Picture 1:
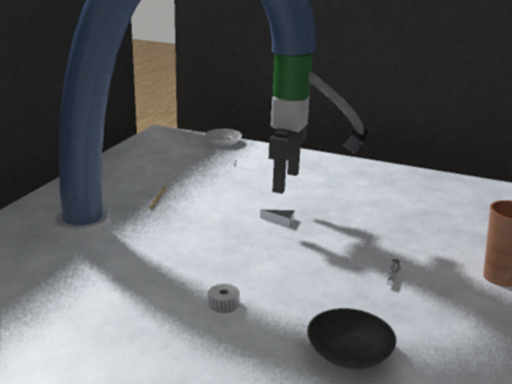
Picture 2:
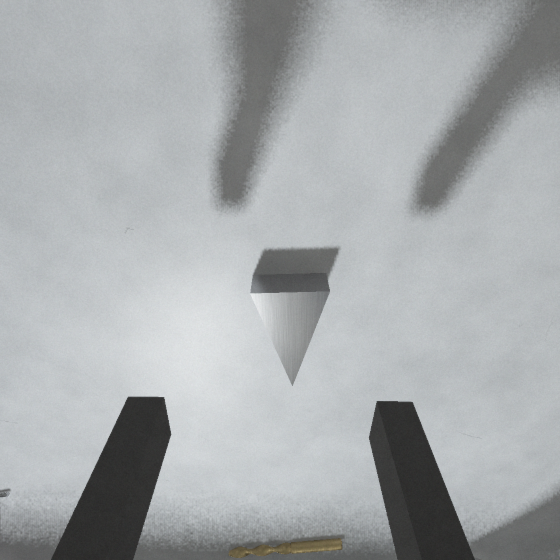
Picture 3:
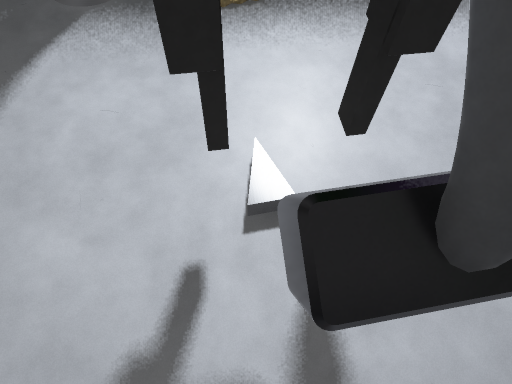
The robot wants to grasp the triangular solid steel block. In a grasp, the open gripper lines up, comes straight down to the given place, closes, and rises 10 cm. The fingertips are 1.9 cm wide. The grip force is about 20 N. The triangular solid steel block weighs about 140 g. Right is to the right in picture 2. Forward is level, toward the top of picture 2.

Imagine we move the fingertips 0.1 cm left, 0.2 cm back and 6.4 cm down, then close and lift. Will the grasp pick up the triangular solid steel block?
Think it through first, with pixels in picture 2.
Open fingertips: (201, 312) and (341, 315)
Their height above the table: 0.7 cm
Way in: clear.
The fingers overlap it by 1.1 cm from their tips.
Width at the pads: 3.0 cm
Once gripped, the pads press on it about 15° from head-on.
Weight: about 140 g
Center of mass: (290, 316), 0.0 cm horizontally from the middle of where it's gripped
The pads can hold that.
Answer: Yes
